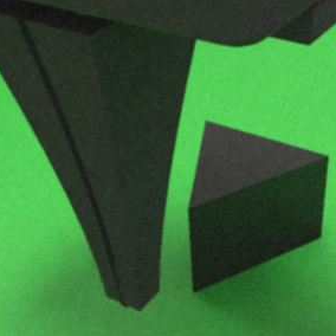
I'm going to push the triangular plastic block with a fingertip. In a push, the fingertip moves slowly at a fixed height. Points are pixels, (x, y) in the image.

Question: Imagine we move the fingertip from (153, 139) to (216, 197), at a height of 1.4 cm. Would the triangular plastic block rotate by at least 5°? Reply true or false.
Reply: true
